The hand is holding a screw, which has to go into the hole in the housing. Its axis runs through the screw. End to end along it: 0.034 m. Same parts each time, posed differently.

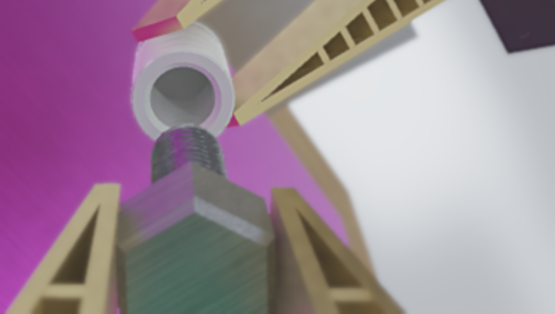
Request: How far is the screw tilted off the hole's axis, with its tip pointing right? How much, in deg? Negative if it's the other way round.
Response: 0

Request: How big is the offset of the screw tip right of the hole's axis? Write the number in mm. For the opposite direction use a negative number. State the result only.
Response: 0.0

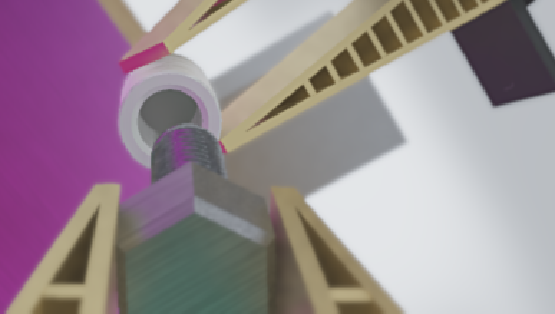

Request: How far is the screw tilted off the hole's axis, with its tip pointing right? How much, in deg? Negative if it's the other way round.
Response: 1

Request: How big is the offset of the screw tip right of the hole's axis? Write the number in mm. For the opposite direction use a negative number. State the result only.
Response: 1.7
